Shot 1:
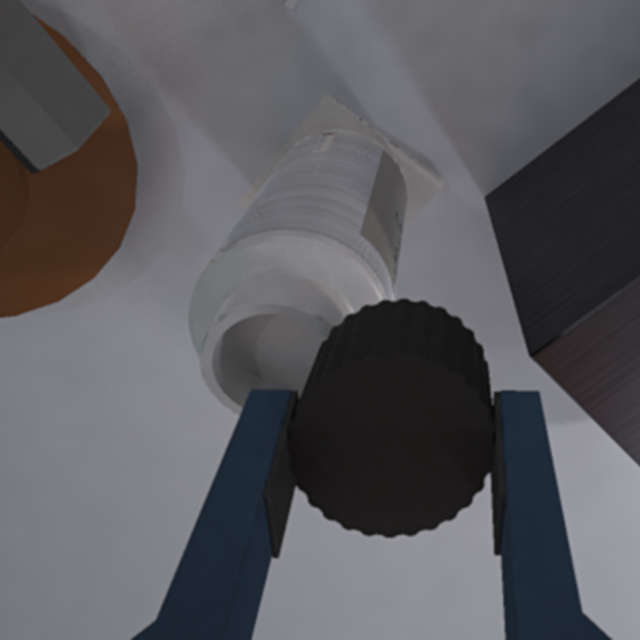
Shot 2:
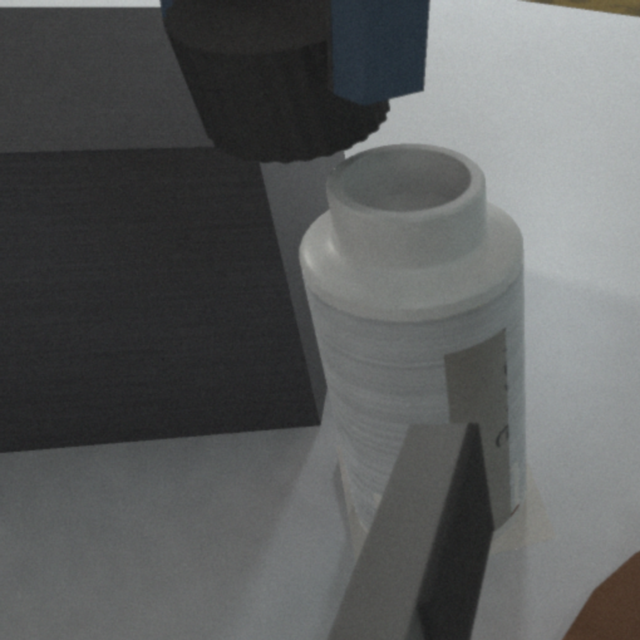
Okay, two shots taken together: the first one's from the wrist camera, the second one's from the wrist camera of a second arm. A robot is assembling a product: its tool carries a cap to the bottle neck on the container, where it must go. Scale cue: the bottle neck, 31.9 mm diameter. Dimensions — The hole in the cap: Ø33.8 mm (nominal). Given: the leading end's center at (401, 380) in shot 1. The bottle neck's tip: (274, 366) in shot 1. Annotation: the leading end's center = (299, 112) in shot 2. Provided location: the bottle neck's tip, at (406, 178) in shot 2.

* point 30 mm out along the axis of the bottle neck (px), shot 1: (233, 471)
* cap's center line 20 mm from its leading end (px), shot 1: (393, 438)
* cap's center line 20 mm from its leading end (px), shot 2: (272, 20)
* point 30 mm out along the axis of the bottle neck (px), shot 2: (390, 31)
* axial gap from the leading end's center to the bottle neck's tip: 6.1 mm
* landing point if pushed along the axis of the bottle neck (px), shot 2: (305, 139)
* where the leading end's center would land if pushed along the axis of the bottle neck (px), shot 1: (403, 363)
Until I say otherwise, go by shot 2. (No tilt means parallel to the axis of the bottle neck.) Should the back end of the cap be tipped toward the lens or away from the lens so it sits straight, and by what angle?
Away from the lens, 5°
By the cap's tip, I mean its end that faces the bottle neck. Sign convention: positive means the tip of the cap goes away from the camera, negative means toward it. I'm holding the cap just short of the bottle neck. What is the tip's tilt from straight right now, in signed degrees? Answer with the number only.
5
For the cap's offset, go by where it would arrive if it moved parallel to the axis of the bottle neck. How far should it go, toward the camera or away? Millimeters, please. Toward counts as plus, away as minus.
+20.4 mm
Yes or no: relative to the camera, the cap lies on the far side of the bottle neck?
Yes
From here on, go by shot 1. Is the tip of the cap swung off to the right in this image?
Yes.
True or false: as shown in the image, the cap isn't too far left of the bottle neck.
True
